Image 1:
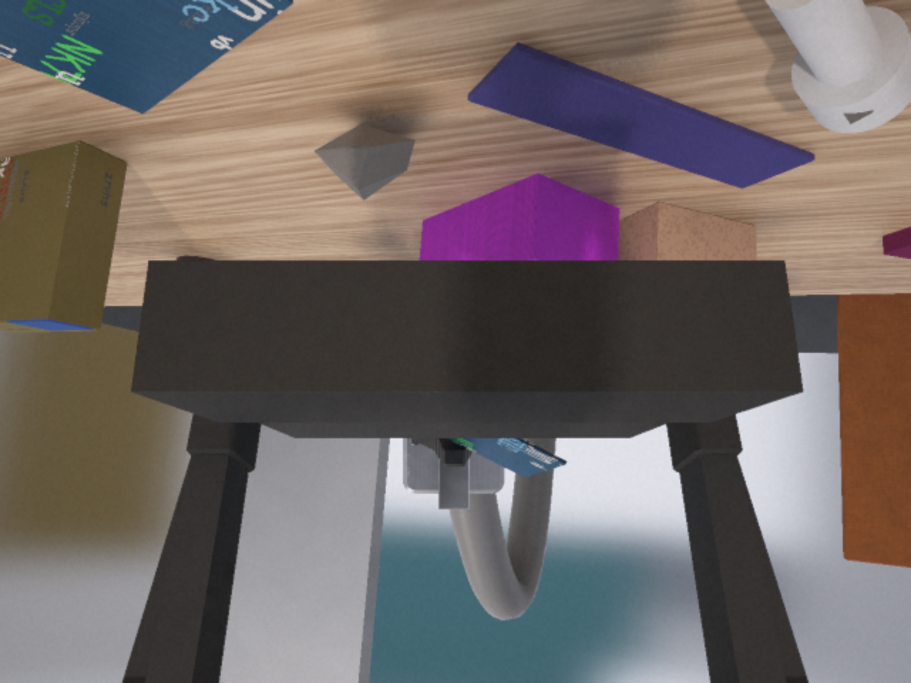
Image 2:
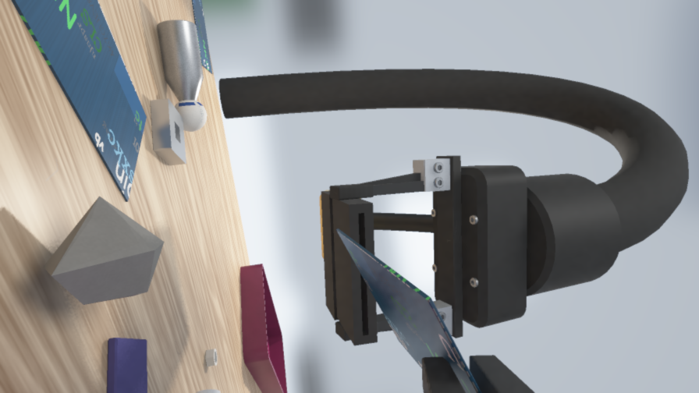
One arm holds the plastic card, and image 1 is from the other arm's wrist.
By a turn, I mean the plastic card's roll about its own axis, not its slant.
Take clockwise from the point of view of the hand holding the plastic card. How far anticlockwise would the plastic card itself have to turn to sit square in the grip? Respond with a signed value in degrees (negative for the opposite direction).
-27

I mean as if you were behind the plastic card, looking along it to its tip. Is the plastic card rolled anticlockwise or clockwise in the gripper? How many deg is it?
anticlockwise, 27 degrees

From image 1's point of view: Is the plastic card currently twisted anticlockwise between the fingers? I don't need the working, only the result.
no

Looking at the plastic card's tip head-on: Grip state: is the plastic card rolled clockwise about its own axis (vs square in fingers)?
yes
